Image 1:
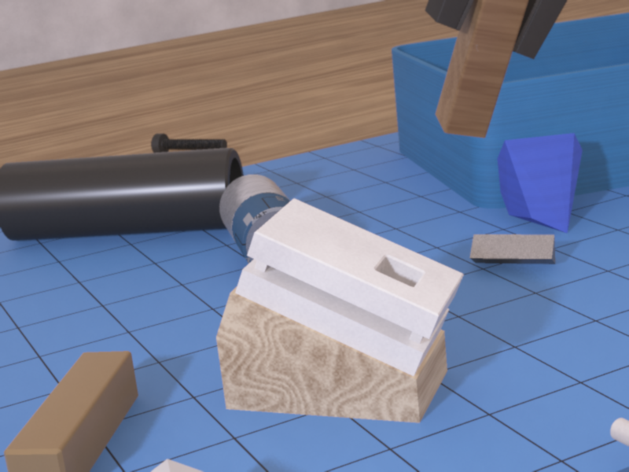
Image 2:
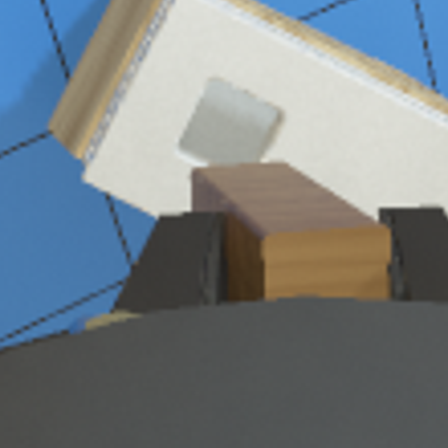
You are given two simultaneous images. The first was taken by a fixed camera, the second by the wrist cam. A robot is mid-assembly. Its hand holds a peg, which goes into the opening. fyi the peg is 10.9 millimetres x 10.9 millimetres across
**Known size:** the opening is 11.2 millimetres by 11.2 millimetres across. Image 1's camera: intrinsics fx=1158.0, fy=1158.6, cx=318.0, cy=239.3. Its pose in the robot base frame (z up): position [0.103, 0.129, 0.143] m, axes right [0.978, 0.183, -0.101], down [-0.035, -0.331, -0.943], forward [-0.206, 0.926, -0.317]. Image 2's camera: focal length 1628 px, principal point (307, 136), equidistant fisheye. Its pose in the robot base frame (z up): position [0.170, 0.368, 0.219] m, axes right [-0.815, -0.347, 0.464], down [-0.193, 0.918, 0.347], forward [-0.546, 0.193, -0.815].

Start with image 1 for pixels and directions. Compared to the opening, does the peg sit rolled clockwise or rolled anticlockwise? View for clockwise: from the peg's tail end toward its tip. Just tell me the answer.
Anticlockwise

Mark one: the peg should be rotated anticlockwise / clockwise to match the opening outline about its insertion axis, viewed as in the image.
clockwise

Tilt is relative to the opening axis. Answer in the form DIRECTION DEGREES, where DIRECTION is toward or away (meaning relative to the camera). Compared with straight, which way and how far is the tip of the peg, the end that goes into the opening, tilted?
away 5.6

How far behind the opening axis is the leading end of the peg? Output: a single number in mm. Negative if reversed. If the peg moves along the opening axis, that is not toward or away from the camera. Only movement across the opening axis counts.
2

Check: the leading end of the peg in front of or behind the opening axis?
Behind

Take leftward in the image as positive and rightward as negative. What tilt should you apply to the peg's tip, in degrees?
4.3°

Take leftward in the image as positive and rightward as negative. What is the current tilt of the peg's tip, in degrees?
-4.3°

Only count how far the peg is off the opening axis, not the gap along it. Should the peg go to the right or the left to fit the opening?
It should go to the left.

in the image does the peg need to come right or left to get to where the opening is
left
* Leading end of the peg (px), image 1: (460, 125)
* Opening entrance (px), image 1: (399, 270)
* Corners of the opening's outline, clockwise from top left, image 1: (386, 254), (424, 271), (413, 287), (374, 269)
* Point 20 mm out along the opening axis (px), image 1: (425, 204)
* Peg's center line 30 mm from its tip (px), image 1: (493, 12)
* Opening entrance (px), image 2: (230, 132)
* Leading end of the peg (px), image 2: (242, 213)
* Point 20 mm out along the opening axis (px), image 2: (240, 161)
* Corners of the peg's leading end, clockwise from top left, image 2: (189, 167), (289, 160), (293, 259), (194, 266)
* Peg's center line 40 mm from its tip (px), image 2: (325, 289)
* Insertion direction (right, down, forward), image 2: [-0.11, -0.18, 0.98]
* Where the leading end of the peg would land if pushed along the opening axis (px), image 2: (219, 141)
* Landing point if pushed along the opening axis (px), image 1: (404, 269)

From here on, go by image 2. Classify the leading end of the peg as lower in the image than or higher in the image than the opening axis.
Lower
